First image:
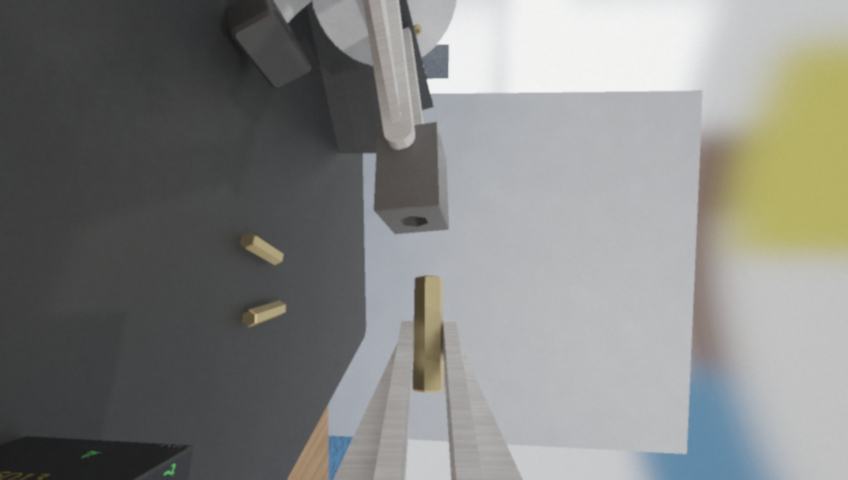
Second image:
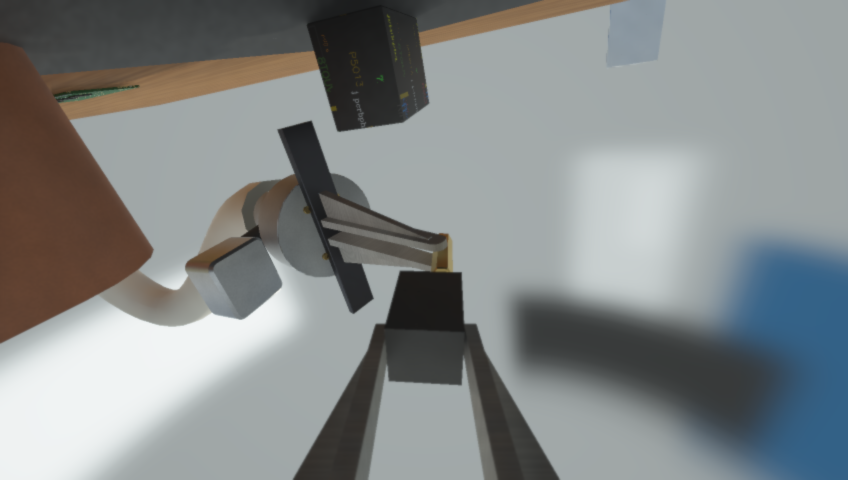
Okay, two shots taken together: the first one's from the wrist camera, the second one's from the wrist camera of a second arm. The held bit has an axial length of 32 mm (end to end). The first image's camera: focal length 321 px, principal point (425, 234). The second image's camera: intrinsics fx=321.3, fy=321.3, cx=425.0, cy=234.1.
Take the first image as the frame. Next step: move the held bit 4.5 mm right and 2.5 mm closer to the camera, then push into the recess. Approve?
No. That move goes the wrong way. Move the held bit 4.5 mm left and 2.5 mm closer to the camera. Then push it straight in.
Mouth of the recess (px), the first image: (414, 221)
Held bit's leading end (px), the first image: (428, 277)
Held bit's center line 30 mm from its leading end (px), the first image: (428, 381)
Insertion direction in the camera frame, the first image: [-0.01, -0.94, 0.34]
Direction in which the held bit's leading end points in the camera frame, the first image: [0.01, -0.94, 0.34]
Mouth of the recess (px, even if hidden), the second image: (430, 294)
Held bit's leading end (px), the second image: (441, 276)
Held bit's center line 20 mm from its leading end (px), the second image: (442, 252)
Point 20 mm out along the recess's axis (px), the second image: (433, 265)
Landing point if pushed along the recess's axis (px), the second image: (440, 303)
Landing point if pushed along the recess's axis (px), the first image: (427, 224)

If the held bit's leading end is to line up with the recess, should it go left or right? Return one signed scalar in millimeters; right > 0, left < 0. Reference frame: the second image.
-3.6

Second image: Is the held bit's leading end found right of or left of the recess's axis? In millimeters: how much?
Right, 3.6 mm

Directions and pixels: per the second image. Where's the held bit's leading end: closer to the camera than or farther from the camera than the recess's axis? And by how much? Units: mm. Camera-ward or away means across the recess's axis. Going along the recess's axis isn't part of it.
Farther, 3.7 mm

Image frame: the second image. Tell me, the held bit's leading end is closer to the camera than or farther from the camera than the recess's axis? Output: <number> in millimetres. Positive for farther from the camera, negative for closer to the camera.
3.7
